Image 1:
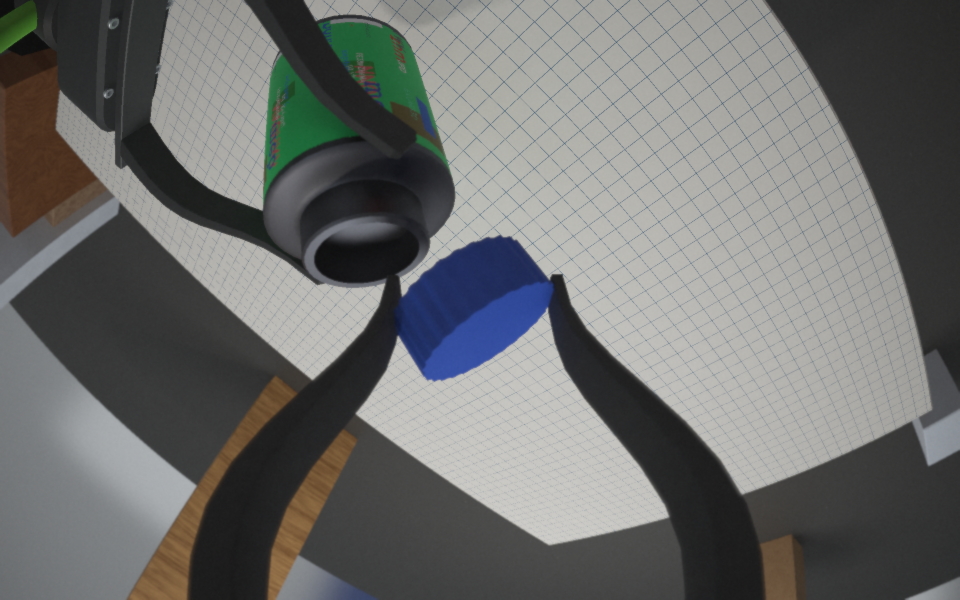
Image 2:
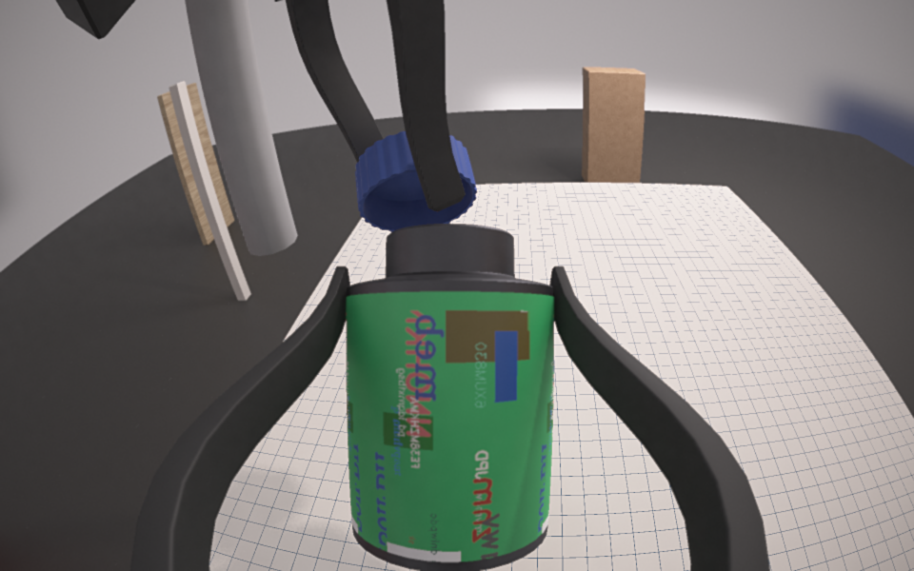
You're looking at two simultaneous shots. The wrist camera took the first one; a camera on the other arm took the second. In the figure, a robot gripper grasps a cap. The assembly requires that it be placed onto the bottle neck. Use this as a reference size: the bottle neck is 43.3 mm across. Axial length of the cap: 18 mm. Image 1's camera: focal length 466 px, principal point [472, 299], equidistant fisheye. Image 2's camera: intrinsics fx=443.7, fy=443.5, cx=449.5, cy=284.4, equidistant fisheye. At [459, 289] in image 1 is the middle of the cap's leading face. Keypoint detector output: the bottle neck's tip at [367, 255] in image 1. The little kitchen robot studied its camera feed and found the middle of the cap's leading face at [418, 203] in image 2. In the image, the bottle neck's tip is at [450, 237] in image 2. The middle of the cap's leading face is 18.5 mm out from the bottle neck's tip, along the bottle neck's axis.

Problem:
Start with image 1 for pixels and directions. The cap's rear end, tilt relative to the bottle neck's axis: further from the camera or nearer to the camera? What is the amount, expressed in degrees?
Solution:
0°

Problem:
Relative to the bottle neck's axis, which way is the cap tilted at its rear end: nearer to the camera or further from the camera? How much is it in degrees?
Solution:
0°

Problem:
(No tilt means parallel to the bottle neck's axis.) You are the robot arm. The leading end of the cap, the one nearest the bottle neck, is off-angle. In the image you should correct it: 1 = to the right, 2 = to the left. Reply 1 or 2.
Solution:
1

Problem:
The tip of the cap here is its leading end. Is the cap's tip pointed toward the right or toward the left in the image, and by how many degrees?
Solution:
Toward the left, 18°

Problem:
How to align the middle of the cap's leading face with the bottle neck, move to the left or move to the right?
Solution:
left

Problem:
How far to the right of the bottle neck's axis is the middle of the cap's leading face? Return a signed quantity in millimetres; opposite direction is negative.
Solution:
27

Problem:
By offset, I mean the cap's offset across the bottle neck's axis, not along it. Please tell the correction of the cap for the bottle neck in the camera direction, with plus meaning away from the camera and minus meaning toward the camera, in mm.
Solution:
-2 mm

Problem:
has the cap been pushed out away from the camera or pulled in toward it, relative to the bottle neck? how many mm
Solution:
pushed out away from the camera, 2 mm
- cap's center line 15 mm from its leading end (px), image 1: [485, 326]
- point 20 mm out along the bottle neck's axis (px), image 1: [375, 309]
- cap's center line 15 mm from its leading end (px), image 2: [413, 173]
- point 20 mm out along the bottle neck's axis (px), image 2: [450, 181]
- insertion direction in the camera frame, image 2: [0.00, 1.00, -0.09]
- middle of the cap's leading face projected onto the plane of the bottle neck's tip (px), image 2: [417, 249]
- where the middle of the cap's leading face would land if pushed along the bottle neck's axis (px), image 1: [446, 242]

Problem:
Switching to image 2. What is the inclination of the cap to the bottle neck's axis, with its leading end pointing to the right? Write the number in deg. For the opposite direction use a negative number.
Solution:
9

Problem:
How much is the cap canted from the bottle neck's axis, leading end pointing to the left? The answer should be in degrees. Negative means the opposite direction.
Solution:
-9

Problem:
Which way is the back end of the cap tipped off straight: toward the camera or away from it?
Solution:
The back end is tipped away from the camera.
